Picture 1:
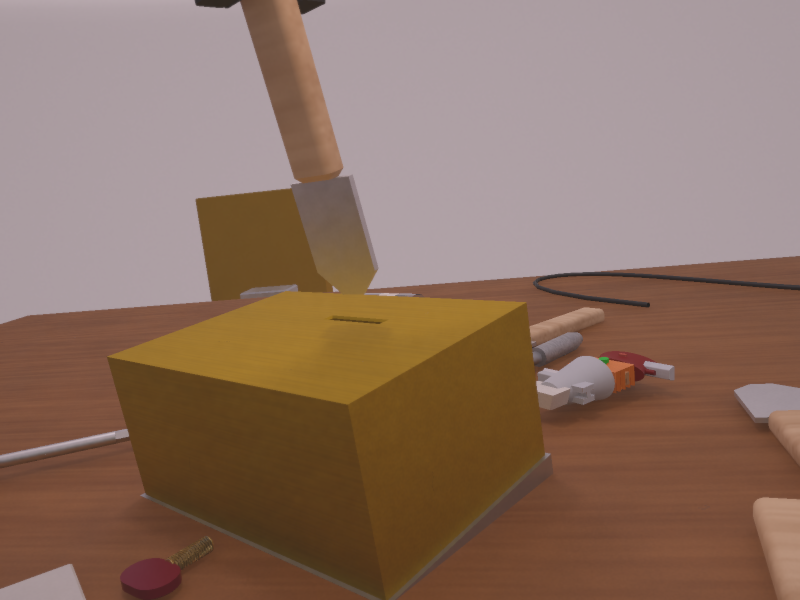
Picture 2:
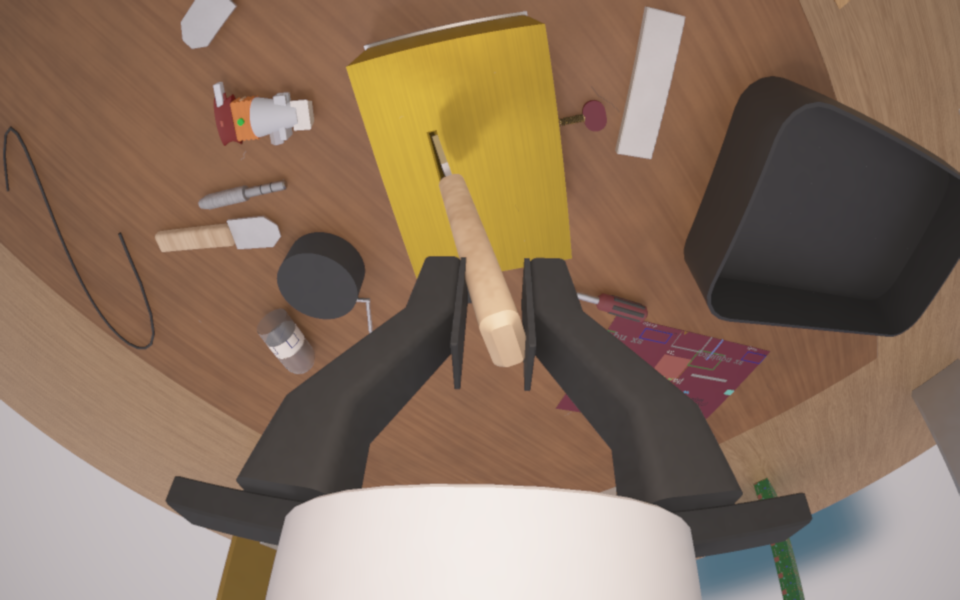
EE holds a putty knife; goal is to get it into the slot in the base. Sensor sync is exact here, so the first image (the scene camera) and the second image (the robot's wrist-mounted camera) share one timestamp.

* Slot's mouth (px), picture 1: x=354, y=319
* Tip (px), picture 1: x=354, y=294
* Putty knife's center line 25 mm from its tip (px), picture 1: x=332, y=218
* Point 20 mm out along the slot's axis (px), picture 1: x=343, y=259
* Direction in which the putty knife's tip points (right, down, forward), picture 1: [0.25, 0.91, 0.33]
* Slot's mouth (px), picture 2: x=438, y=158
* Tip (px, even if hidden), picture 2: x=442, y=155
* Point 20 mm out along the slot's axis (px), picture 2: x=437, y=177
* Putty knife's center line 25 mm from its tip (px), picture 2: x=450, y=179
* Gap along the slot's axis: 9.6 mm
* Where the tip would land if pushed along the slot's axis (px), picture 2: x=442, y=147
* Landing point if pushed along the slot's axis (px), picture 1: x=359, y=323
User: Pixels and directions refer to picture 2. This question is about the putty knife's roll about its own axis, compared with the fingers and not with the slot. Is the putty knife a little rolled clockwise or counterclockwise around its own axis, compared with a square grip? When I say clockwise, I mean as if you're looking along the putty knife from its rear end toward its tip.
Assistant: Counterclockwise
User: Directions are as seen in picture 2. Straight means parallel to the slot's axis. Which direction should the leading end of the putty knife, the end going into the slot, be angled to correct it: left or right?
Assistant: right
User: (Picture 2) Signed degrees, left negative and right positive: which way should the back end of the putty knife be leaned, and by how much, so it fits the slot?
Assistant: -7°
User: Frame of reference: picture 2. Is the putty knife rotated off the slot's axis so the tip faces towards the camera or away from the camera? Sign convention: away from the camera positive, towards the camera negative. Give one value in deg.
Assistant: 2
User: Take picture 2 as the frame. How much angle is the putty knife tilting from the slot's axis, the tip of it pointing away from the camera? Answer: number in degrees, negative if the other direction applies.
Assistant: 2
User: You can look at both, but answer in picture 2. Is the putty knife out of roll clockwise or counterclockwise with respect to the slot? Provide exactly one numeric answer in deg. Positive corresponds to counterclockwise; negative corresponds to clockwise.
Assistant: 5
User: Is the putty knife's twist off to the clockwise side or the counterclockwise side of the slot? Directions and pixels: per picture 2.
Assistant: counterclockwise
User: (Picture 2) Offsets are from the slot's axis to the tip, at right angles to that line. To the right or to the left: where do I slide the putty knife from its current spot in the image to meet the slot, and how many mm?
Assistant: To the left, 1.4 mm
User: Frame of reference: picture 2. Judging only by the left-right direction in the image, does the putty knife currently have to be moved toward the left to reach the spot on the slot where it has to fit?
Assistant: Yes
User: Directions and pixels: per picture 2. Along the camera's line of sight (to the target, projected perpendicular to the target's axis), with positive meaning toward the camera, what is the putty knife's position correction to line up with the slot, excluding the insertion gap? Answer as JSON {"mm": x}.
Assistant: {"mm": -5.3}
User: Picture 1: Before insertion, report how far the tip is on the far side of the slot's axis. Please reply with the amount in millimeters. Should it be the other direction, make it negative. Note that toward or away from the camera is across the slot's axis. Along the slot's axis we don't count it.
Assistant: -5.4
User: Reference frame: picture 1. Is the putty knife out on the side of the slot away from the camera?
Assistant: No
